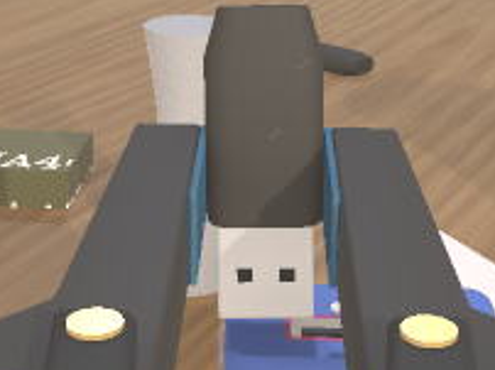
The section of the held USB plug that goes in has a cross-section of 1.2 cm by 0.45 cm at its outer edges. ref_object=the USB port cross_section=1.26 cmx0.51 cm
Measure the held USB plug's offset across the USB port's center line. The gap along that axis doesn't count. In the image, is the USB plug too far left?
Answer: Yes
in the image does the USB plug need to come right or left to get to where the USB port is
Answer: right
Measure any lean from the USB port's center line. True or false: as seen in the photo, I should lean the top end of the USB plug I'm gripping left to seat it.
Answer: False
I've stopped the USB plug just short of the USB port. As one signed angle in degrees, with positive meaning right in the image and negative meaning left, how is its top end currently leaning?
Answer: -2.3°
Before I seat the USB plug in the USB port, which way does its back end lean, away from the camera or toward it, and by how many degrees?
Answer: Away from the camera, by 10.5 degrees.
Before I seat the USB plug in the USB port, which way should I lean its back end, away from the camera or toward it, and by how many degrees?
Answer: Toward the camera, by 10.5 degrees.
